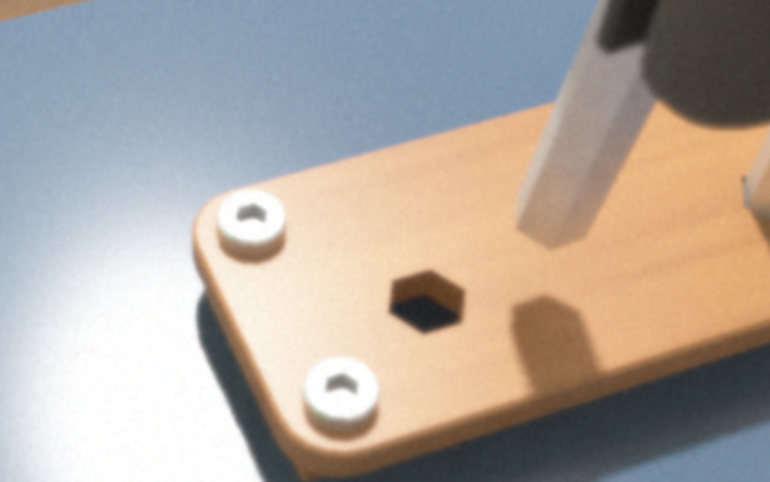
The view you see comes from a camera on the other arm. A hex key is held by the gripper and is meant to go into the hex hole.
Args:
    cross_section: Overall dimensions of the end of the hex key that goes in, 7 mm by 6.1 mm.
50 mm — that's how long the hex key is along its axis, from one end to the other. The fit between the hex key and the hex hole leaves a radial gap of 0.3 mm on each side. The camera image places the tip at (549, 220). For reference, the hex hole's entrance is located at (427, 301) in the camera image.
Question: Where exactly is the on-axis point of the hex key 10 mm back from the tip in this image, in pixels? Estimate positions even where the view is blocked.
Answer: (585, 143)
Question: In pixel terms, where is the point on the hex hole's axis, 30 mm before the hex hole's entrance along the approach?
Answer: (491, 27)
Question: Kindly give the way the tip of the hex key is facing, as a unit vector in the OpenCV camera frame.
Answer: [-0.04, 0.42, 0.91]
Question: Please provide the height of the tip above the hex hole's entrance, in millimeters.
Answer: 7.3 mm
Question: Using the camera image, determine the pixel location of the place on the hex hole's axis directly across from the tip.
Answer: (440, 246)
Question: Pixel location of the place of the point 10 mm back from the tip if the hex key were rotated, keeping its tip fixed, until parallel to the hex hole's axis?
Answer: (578, 133)
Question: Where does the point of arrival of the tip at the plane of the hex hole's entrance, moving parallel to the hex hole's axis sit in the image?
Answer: (530, 276)
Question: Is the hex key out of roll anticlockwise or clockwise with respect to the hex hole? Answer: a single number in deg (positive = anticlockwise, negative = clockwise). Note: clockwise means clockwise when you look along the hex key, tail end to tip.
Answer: 2
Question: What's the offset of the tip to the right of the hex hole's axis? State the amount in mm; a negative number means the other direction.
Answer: 8.2
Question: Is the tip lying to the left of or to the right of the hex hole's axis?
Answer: right
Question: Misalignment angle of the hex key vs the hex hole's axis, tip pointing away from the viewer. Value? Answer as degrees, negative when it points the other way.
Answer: 5
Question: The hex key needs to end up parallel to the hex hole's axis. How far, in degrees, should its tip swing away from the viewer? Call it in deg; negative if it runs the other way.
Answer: -5
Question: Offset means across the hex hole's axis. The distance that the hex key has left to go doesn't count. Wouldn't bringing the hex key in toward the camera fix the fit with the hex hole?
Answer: Yes
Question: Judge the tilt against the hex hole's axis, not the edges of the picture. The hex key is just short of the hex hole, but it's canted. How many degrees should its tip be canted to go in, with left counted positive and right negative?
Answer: -4°
